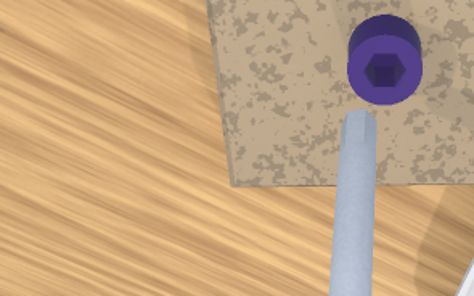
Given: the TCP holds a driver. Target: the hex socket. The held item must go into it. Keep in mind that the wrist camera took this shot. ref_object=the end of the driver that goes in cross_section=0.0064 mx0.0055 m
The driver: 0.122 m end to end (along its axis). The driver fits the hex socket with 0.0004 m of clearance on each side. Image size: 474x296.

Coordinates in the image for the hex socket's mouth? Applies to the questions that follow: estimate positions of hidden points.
(384, 71)
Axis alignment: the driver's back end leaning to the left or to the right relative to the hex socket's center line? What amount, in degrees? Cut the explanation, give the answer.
Left, 1 degree
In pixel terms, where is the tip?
(359, 122)
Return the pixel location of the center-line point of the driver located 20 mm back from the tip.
(355, 196)
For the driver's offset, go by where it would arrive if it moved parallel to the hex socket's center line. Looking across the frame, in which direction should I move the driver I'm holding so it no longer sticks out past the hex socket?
To the right.
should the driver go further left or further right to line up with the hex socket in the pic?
further right
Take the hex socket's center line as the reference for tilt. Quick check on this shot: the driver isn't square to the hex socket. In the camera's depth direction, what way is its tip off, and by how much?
Toward the camera, 4°
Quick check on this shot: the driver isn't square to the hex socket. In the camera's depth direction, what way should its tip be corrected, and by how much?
Away from the camera, 4°
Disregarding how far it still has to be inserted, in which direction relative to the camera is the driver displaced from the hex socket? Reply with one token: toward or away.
away
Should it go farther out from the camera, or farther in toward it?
Farther in toward the camera, 4 mm.
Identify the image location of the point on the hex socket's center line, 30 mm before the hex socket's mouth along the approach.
(386, 166)
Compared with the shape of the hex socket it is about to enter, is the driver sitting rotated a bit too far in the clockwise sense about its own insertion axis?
No
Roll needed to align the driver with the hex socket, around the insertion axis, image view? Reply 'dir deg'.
cw 9
